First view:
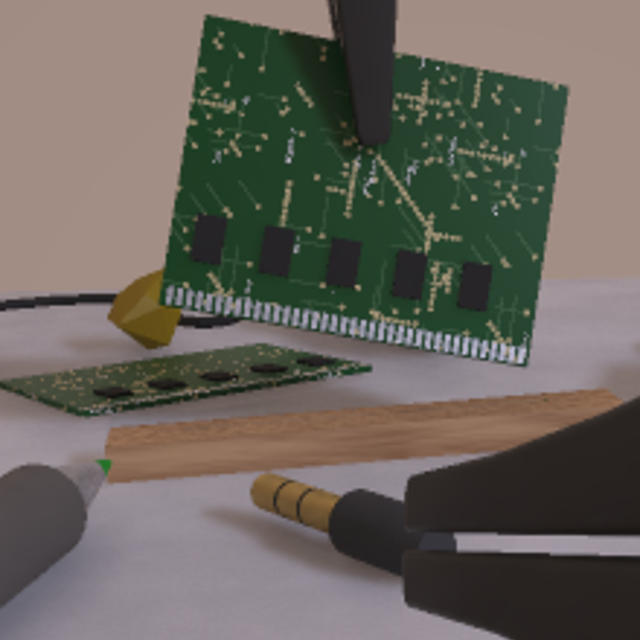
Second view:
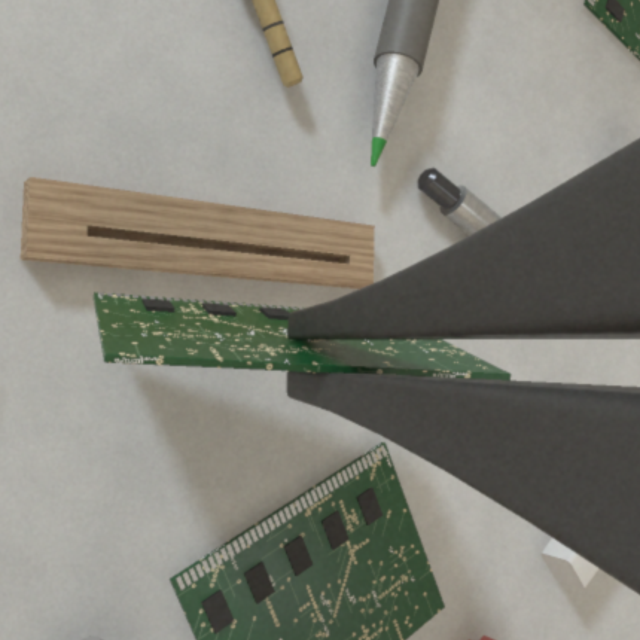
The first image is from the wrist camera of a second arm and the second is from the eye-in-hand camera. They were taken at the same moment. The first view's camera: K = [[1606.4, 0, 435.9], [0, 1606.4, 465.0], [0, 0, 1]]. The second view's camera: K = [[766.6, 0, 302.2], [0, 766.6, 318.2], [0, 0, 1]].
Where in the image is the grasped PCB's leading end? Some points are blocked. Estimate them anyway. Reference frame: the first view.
(345, 336)

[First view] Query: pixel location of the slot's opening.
(353, 415)

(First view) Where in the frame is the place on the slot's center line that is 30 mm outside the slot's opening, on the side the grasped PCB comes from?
(343, 265)

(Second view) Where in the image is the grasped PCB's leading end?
(250, 306)

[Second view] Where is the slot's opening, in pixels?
(231, 246)

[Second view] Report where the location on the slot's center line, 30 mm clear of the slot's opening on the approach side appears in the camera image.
(287, 233)

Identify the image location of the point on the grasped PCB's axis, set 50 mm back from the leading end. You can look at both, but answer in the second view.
(307, 354)

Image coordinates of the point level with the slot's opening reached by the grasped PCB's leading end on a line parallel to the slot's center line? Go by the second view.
(227, 308)

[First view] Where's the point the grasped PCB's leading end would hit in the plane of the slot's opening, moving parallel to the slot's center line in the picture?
(349, 400)

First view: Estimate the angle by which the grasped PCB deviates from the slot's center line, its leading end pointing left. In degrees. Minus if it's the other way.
12.7

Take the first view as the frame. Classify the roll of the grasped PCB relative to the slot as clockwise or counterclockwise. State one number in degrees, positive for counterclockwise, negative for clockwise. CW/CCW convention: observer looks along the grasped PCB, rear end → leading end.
0.3

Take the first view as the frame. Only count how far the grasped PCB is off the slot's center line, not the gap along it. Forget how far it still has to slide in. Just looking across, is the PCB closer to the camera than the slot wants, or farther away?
farther away

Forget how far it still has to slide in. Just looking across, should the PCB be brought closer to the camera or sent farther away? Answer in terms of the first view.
closer

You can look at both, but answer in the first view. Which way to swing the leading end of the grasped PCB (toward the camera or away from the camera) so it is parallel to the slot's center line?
away

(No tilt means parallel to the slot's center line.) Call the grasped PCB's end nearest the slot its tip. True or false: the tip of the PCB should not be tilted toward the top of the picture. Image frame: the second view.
True
